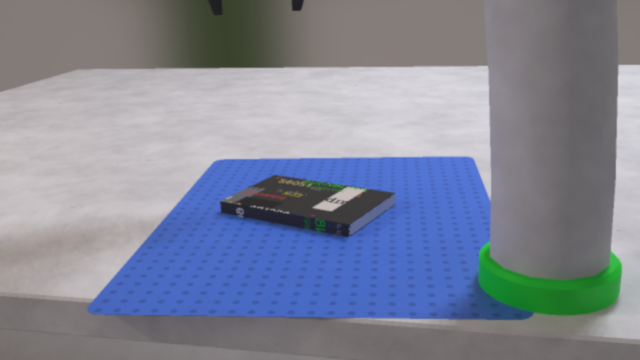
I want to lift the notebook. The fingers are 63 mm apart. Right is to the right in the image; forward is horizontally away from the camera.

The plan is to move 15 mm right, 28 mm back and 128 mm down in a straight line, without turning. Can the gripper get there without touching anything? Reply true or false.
true
